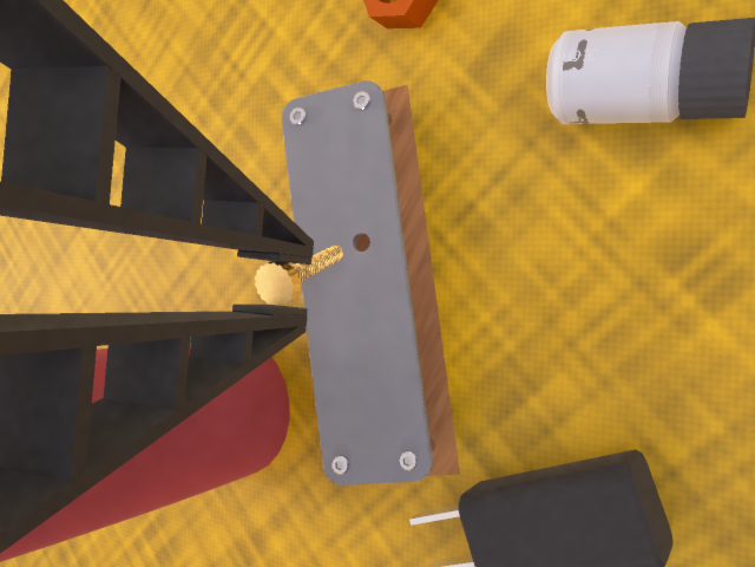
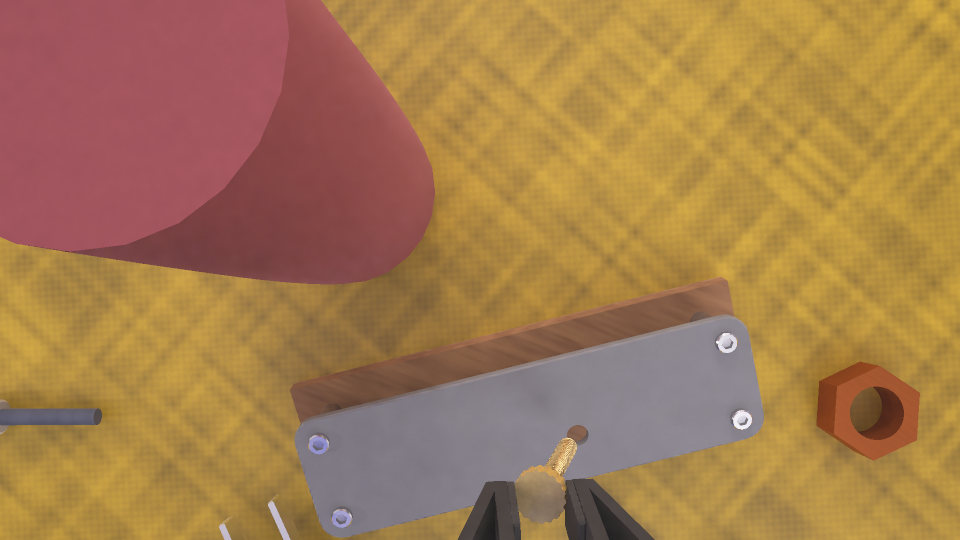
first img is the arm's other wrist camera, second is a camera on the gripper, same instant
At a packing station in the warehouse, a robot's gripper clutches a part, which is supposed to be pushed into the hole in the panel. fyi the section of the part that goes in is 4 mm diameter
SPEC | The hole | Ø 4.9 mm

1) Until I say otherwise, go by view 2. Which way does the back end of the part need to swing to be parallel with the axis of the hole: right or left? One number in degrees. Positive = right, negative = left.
16

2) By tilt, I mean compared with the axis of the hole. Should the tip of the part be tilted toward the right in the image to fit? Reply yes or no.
no

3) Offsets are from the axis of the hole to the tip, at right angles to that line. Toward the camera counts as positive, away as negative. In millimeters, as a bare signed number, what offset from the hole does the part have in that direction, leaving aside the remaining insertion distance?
3.2

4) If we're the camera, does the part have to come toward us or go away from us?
away from us

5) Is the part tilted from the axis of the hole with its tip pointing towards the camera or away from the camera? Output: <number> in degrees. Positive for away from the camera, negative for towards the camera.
11

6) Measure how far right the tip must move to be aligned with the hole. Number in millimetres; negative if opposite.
2.8

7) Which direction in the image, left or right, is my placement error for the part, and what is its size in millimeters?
Left, 2.8 mm
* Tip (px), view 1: [336, 252]
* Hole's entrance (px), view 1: [361, 242]
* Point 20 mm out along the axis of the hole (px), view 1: [331, 234]
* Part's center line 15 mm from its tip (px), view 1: [305, 268]
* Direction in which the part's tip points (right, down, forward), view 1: [0.41, -0.28, 0.87]
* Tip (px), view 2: [568, 446]
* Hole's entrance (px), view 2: [577, 435]
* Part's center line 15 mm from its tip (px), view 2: [553, 471]
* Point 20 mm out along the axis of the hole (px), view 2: [593, 476]
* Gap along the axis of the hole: 10.6 mm
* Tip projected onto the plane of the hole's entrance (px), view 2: [561, 426]
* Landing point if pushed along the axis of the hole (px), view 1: [352, 255]

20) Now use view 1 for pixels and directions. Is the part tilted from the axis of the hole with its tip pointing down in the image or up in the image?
Up
